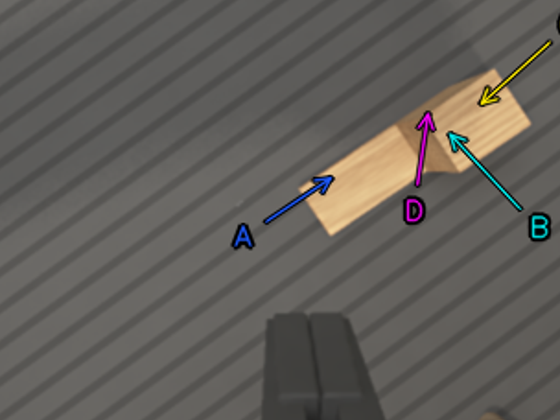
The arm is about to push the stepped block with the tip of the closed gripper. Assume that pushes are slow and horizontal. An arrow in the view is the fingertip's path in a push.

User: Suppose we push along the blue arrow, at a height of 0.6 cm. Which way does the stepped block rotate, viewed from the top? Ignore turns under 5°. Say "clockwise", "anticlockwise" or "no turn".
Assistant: no turn
